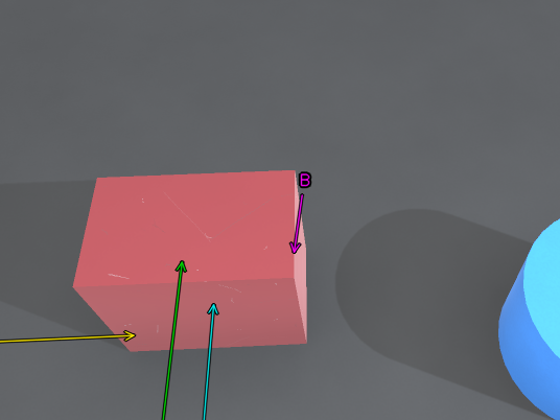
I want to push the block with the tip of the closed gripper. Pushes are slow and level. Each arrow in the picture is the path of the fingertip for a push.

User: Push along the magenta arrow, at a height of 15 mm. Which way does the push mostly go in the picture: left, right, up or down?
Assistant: down

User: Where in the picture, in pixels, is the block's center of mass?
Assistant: [208, 265]

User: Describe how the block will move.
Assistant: It slides, and turns clockwise by about 20° (seen from above).
